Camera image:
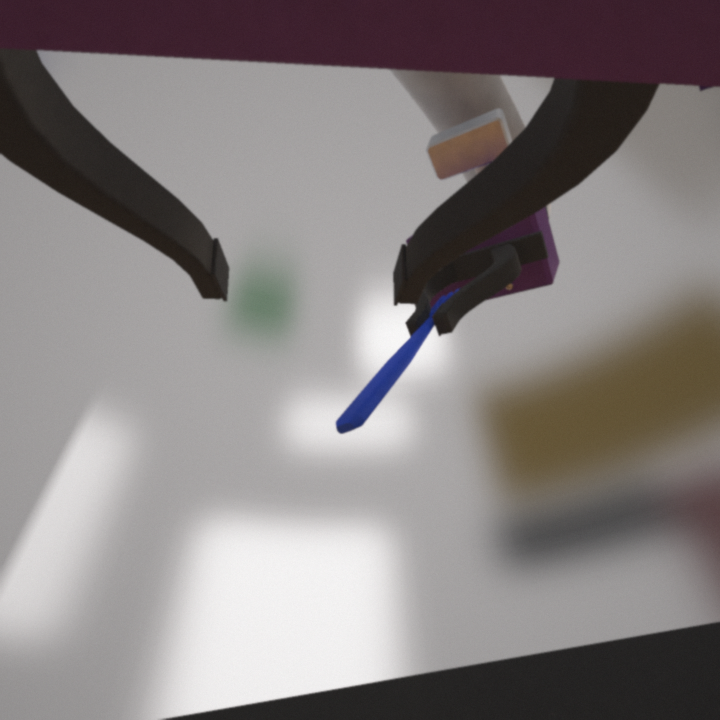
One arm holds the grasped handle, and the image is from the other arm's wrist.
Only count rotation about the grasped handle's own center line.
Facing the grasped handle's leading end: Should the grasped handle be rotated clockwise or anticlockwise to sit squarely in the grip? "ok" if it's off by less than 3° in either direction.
clockwise
